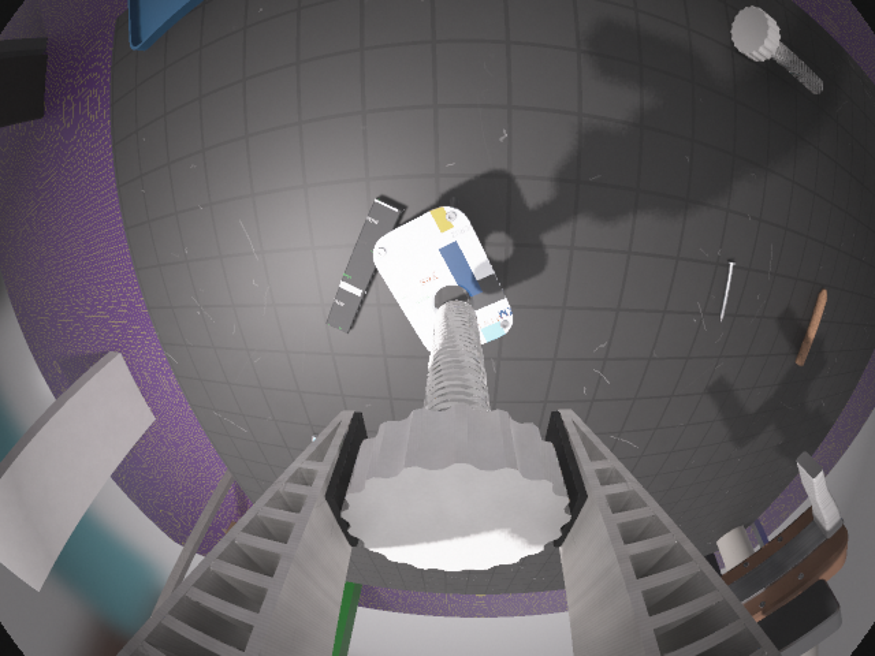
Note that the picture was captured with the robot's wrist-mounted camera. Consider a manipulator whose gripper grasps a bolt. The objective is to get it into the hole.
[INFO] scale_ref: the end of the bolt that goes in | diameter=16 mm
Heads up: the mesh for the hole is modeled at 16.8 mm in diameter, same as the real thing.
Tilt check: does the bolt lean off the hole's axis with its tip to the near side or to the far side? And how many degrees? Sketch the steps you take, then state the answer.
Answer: If it were straight, the bolt would be seen about 28° from end-on
It's seen about 25° from end-on
Its tail end leans 28 - 25 = 3° to the near side, so its tip points to the far side
So: Far side, 3°
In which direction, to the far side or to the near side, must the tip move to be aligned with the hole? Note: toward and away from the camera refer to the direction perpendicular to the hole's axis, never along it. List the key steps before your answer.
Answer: Tip at x=456, y=319, hole at x=452, y=303
Gap along the axis ≈ 25.0 mm
Pushed straight in, it lands at x=457, y=292
Its miss has a component of 10.9 px to the near side
Scale that way ≈ 2.08 px/mm
Offset = 10.9 / 2.08 = 5.2 mm
So: Far side
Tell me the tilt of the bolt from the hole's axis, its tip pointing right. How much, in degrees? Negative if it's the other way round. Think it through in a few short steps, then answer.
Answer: Tip at x=456, y=319
50 mm back along its center line: x=456, y=409
If it were straight, that would be at x=449, y=415
The difference has a component of 6.2 px right
At about 4.19 px/mm, that's 6.2 / 4.19 = 1.5 mm
Its tail end leans asin(1.5 / 50) = 2° that way, so its tip points left
So: -2
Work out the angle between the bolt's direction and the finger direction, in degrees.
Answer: 0°
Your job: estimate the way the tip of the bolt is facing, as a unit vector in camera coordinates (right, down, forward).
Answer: [0.05, -0.45, 0.89]
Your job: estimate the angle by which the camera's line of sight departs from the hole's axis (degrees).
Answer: 25°
